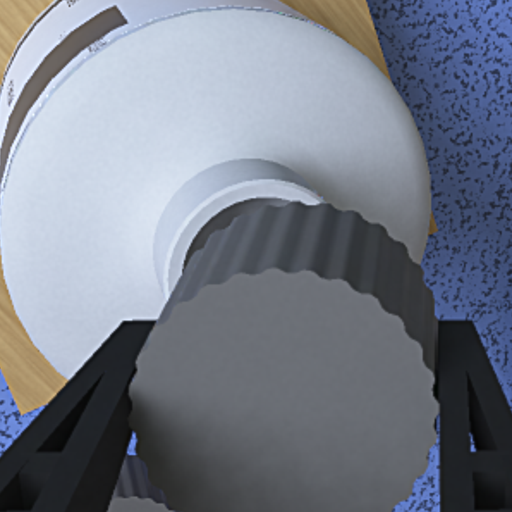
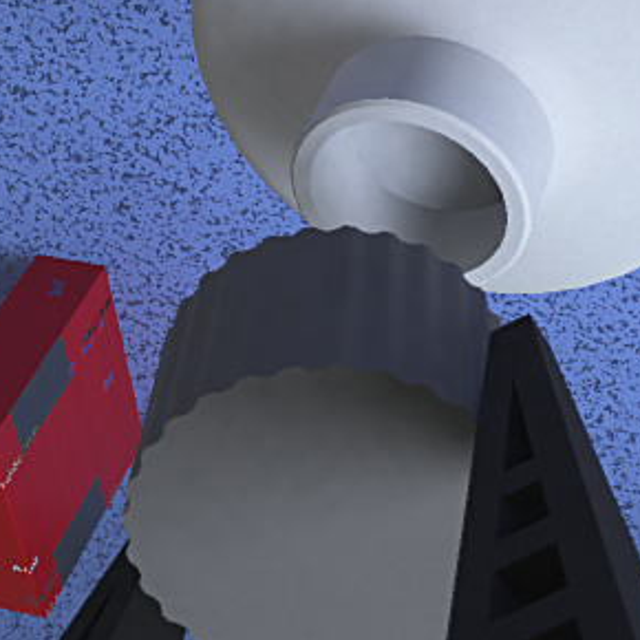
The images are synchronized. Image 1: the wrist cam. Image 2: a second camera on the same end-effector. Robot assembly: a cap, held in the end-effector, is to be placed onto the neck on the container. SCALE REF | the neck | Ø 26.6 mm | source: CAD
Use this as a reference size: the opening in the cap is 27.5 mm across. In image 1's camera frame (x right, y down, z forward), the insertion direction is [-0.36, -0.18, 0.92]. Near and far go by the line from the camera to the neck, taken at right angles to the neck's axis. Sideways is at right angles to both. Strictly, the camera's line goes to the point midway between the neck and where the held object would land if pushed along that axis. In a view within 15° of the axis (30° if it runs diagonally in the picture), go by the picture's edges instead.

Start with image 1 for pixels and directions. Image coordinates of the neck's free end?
(260, 271)
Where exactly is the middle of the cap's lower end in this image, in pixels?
(304, 328)
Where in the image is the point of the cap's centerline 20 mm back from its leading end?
(284, 410)
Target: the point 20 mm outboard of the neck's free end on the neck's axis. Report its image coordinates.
(294, 326)
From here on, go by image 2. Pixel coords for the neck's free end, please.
(407, 202)
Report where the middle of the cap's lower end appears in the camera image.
(338, 374)
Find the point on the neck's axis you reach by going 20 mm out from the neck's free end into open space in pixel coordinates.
(347, 337)
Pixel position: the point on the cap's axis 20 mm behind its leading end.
(327, 521)
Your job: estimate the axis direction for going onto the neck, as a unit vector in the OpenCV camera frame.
[0.22, -0.58, 0.78]
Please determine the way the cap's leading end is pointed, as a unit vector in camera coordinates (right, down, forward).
[-0.07, -0.43, 0.90]
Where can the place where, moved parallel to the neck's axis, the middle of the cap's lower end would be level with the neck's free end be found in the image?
(409, 211)
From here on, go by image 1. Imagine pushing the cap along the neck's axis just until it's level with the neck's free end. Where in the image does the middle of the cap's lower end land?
(263, 263)
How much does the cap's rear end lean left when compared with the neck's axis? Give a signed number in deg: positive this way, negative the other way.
20
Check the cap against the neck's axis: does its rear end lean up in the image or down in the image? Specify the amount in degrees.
Down, 1°
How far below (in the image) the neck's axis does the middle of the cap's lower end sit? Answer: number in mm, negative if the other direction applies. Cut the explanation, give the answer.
-1.2
